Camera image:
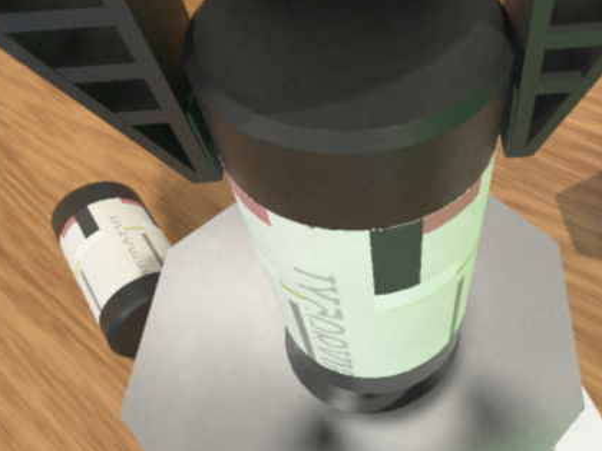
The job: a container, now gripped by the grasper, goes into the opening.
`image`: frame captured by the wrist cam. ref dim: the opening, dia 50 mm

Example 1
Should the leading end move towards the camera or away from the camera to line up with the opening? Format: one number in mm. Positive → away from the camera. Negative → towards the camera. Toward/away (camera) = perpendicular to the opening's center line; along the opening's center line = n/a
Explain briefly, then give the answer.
Leading end at x=376, y=310, opening at x=373, y=324
Gap along the axis ≈ 5.7 mm
Pushed straight in, it lands at x=378, y=319
Its miss has a component of 3.6 px away from the camera
Scale that way ≈ 3.22 px/mm
Offset = 3.6 / 3.22 = 1.1 mm
Answer: -1.1

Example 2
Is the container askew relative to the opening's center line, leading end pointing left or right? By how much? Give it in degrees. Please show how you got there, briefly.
Leading end at x=376, y=310
50 mm back along its center line: x=367, y=205
If it were straight, that would be at x=356, y=206
The difference has a component of 11.6 px right
At about 4.85 px/mm, that's 11.6 / 4.85 = 2.4 mm
Its rear end leans asin(2.4 / 50) = 3° that way, so its leading end points left
Answer: 3° left
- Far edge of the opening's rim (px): x=358, y=251
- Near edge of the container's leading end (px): x=392, y=386
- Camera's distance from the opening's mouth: 16.8 cm
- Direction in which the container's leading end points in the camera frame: [-0.04, 0.58, 0.81]
